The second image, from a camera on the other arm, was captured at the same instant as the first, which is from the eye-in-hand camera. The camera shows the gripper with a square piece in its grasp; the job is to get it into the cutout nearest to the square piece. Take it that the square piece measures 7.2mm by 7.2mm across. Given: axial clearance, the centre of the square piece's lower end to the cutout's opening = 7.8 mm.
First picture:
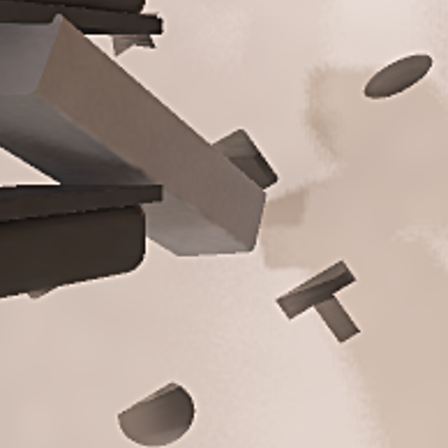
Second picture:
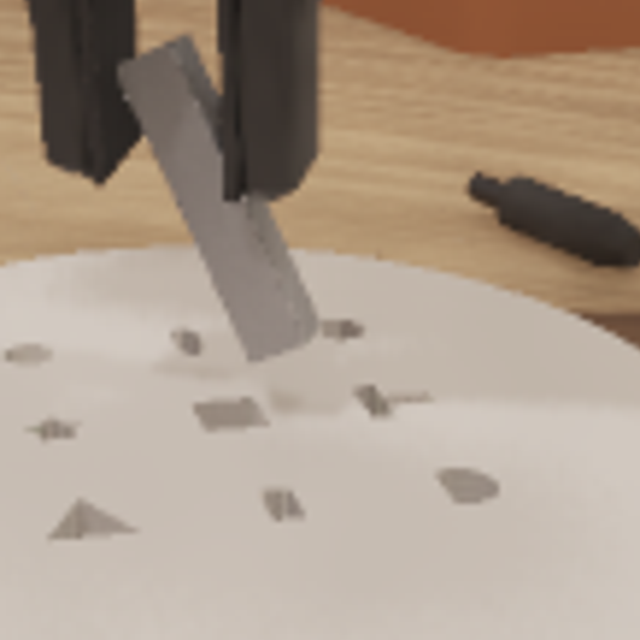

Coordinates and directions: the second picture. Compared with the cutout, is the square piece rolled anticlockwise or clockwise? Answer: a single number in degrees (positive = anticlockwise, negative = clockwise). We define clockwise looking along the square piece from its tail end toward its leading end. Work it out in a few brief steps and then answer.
Across its leading end, its midline runs from (257,355) to (315,333)
Matched to the cutout, that would run from (256,359) to (315,330)
So it's rolled about 30° clockwise
=> -30
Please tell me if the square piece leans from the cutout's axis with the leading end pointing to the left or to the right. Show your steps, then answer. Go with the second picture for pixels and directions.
Leading end at (286,344)
30 mm back along its center line: (171,92)
If it were straight, that would be at (294,75)
The difference has a component of 124.2 px to the left
At about 9.54 px/mm, that's 124.2 / 9.54 = 13.0 mm
Its tail end leans asin(13.0 / 30) = 26° that way, so its leading end points to the right
=> right
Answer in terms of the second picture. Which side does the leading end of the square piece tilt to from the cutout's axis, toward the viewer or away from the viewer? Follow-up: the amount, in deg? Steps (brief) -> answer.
If it were straight, the square piece would be seen about 67° from end-on
It's seen about 79° from end-on
Its tail end leans 79 - 67 = 12° away from the viewer, so its leading end points toward the viewer
=> toward, 12°
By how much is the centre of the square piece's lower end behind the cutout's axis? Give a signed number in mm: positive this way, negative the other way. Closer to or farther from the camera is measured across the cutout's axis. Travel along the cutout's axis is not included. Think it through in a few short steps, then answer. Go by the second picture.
The second picture: leading end at (286,344), cutout at (229,414)
The first picture: leading end at (222,223), cutout at (230,171)
Let g be the gap along the axis, d the offset away from the second picture's camera, and s the offset to the right in the second picture
s ≈ 6.0 mm
In the second picture it looks 7.7 mm out along the axis: 0.9 g + 0.43 d - 0.01 s = 7.7
In the first picture it looks 1.2 mm out along the axis: 0.47 g - 0.87 d - 0.17 s = 1.2
Solving: g = 7.8 mm, d = 1.7 mm
=> 1.7
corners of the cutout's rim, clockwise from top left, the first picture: (180,161), (242,127), (280,180), (219,215)
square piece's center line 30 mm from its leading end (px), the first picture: (36,86)
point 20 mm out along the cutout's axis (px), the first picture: (102,183)
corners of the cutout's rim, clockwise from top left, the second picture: (189,403), (253,397), (271,425), (205,431)
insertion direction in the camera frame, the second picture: [0.02, 0.88, 0.47]
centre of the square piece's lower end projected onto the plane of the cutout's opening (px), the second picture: (283,409)
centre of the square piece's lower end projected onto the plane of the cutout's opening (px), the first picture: (263,215)
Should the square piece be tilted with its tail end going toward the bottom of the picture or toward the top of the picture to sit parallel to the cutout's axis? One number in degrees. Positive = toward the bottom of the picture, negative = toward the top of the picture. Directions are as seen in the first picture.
27
